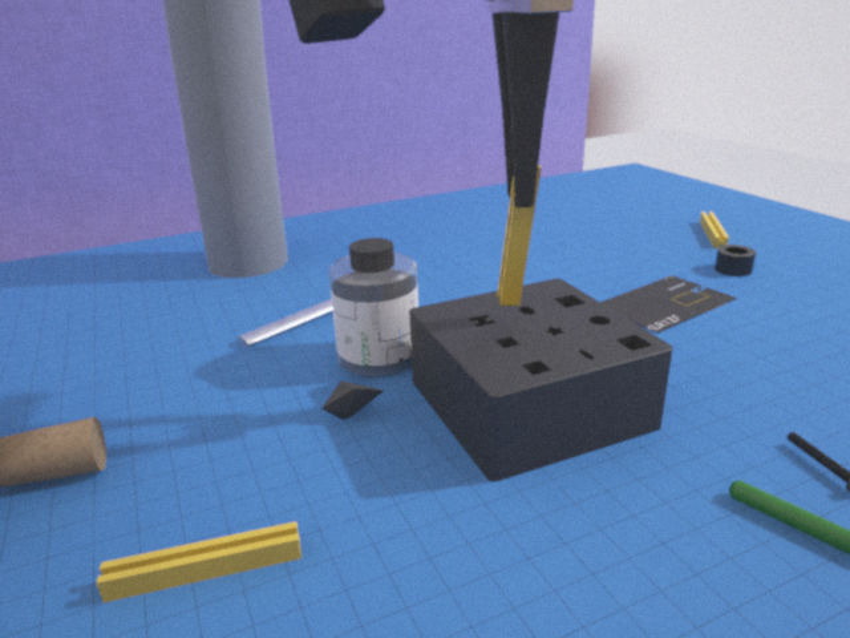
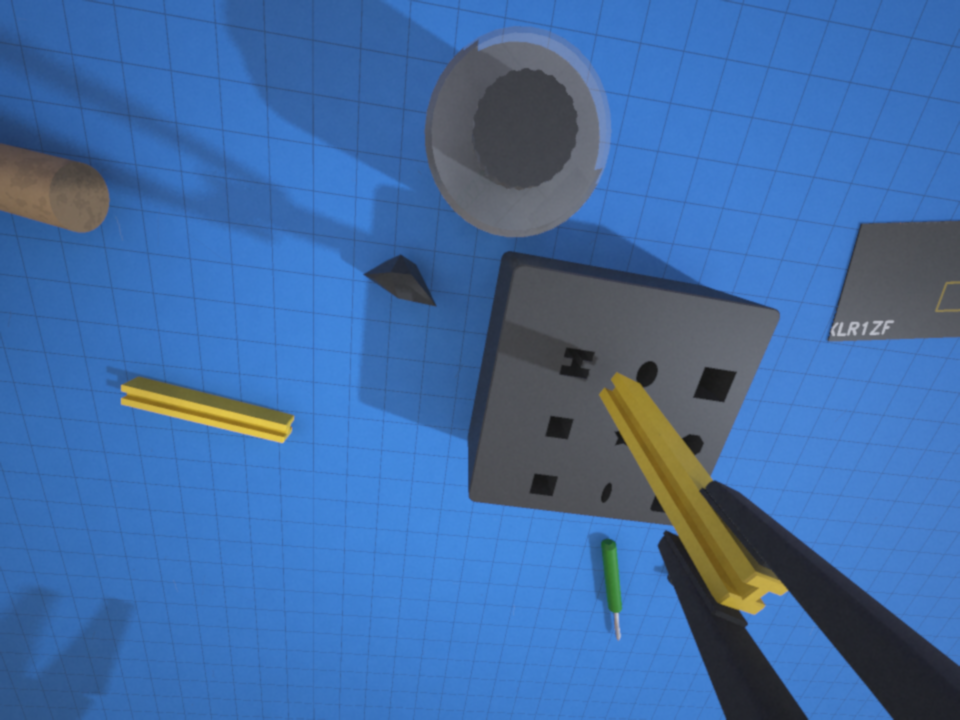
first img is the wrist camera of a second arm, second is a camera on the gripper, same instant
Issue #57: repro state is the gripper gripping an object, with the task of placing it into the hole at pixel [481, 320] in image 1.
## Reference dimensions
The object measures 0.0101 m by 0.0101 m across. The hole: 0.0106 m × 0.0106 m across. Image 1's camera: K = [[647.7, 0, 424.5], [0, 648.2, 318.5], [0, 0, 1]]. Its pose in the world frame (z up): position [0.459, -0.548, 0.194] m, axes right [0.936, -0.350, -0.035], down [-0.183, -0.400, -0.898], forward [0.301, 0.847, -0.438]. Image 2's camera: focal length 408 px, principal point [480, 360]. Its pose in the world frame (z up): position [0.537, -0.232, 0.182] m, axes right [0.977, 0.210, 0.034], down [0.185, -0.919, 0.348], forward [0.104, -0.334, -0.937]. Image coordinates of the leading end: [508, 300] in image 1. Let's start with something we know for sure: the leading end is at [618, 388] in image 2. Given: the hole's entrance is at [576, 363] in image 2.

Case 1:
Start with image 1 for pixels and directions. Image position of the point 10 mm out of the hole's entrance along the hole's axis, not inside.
[482, 302]
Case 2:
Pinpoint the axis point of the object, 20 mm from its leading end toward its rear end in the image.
[513, 266]
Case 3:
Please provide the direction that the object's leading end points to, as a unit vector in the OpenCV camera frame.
[-0.06, 0.85, 0.53]
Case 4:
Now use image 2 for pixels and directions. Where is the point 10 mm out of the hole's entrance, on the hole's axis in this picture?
[584, 373]
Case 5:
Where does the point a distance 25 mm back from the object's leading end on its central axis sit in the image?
[649, 434]
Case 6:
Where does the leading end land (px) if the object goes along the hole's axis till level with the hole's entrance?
[609, 377]
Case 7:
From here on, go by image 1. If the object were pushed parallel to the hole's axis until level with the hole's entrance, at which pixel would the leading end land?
[507, 318]
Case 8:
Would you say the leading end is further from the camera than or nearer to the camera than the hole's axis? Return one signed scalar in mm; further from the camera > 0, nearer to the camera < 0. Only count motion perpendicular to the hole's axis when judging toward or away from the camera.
3.4
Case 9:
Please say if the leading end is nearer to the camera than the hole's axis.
no
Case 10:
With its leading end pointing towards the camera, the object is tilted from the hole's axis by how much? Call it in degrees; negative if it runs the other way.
-6
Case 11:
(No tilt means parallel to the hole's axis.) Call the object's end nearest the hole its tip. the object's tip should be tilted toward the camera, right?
yes
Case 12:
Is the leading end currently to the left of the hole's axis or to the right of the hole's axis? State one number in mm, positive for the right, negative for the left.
13.3
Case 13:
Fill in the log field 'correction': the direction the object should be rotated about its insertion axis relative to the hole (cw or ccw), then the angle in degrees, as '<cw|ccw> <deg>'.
ccw 18
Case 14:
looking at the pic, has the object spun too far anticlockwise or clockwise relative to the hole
clockwise
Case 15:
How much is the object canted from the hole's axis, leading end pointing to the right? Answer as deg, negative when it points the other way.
-6
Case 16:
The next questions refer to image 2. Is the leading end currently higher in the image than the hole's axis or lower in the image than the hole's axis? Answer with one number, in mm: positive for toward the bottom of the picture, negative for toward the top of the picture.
5.6
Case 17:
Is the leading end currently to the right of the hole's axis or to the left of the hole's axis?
right
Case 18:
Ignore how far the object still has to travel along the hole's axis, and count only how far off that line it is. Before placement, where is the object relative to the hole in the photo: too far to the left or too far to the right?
It's too far to the right.
